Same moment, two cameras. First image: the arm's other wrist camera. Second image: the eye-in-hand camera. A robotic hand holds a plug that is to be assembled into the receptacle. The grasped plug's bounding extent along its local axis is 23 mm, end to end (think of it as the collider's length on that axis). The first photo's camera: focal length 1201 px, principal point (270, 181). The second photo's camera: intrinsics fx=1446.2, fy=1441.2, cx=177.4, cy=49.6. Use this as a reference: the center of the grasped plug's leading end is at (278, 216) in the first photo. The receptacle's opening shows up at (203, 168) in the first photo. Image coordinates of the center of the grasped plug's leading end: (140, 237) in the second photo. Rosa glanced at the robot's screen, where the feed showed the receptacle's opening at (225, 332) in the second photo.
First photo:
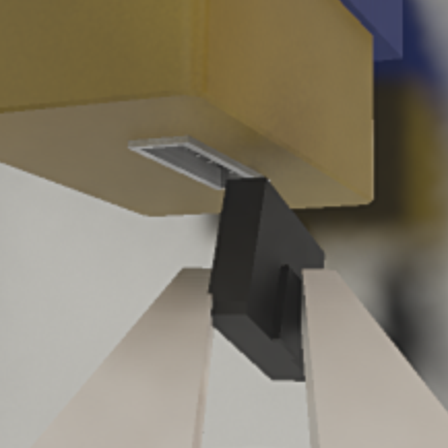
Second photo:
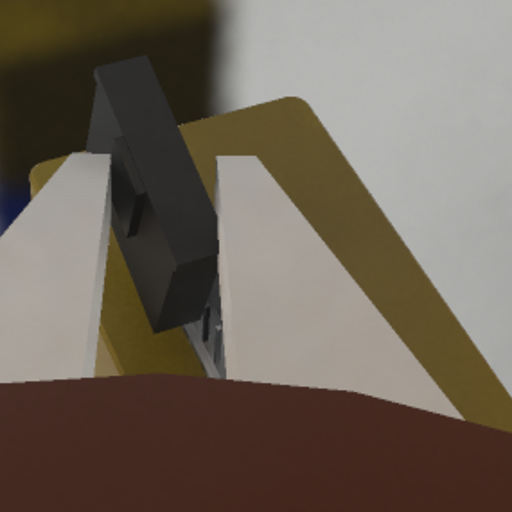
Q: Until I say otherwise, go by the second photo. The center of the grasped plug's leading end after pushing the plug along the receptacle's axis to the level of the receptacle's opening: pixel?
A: (140, 262)

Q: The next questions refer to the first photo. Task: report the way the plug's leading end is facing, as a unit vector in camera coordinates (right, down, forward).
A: [0.13, -0.89, 0.44]

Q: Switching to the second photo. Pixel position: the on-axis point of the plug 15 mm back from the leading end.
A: (153, 185)

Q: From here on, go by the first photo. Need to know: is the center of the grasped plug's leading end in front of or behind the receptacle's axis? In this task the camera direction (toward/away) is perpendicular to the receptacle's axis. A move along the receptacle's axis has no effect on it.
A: Behind

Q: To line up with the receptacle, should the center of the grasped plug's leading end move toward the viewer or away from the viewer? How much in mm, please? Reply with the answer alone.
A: Toward, 12 mm

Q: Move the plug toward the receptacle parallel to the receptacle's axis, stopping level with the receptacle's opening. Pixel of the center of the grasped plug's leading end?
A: (279, 185)

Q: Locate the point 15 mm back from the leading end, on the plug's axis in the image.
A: (266, 302)

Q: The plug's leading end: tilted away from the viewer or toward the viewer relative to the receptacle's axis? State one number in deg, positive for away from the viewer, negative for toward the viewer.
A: 14

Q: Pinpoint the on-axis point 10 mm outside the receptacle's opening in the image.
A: (202, 232)

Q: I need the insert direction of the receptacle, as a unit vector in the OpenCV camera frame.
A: [0.01, -0.98, 0.21]

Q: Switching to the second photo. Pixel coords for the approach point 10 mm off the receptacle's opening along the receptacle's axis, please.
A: (228, 284)

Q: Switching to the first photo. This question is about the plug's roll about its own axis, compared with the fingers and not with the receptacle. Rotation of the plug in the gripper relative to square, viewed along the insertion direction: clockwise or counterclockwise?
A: Counterclockwise

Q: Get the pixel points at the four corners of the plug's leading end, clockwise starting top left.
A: (226, 177), (266, 175), (325, 252), (289, 253)

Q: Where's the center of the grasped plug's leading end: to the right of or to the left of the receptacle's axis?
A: Right

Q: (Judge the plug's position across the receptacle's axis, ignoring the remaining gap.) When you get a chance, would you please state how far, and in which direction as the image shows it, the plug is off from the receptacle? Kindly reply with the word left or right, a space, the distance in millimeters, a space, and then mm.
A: right 12 mm

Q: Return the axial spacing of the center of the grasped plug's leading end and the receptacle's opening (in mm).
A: 5 mm

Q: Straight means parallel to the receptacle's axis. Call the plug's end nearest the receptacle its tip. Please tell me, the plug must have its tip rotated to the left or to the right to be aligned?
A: To the left.

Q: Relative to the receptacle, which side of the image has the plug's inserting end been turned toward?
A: Right
